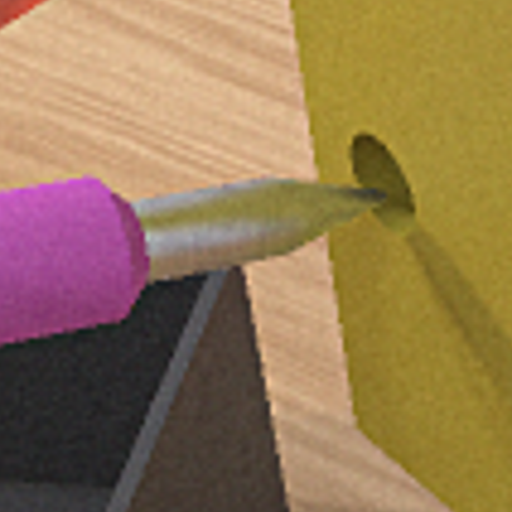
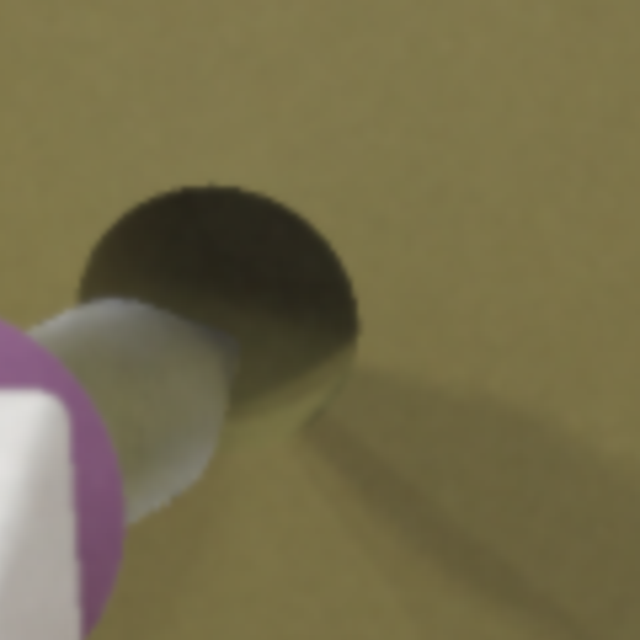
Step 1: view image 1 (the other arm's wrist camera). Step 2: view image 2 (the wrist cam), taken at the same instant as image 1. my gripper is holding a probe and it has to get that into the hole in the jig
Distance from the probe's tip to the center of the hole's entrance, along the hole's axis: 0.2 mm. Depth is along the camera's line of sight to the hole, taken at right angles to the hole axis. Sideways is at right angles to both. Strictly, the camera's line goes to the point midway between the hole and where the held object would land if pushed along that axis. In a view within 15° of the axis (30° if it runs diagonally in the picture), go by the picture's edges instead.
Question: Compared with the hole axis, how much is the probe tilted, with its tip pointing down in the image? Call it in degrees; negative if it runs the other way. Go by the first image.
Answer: 13

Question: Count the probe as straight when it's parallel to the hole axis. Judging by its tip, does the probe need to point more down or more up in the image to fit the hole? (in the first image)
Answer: up

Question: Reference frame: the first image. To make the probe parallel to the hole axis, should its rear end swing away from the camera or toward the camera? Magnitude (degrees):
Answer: away, 1°

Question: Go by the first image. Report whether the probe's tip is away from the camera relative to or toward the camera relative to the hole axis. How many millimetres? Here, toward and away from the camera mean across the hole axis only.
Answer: 0 mm

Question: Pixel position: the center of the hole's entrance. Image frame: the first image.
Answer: (382,184)

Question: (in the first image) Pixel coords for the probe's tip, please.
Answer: (383,196)

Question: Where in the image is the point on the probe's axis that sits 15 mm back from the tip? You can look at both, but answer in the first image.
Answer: (192,232)

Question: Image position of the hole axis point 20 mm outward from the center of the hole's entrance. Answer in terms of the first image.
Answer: (147,297)

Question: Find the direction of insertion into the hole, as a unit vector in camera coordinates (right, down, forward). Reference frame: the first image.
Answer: [0.77, -0.47, 0.44]

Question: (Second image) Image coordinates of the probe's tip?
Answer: (226,348)

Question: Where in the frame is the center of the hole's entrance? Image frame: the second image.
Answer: (217,320)

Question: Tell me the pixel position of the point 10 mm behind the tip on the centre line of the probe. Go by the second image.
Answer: (99,416)

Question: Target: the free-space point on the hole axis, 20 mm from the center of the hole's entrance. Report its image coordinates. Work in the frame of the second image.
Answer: (51,617)

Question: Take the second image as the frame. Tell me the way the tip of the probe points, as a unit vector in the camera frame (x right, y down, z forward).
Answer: [0.20, -0.06, 0.98]

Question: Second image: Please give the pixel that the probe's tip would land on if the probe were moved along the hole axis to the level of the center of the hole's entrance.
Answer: (228,345)

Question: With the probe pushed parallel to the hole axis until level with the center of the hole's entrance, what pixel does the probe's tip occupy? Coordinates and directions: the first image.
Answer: (385,194)
